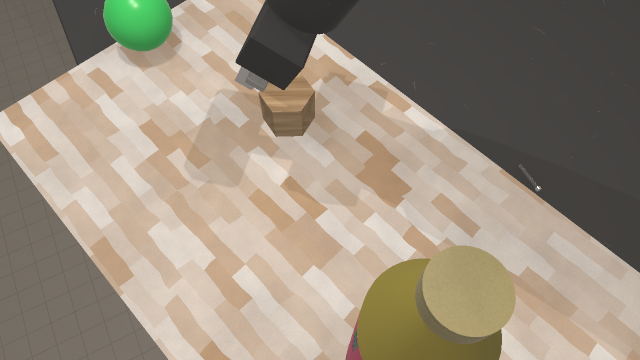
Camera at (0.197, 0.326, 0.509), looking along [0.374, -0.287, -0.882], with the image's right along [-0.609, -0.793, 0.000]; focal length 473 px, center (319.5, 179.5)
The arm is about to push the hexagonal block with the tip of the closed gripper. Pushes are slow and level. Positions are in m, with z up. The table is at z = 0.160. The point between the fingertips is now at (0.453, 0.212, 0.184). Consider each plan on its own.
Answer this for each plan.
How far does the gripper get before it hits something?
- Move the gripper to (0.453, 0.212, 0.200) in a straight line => All the way
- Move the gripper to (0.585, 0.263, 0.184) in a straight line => About 0.088 m
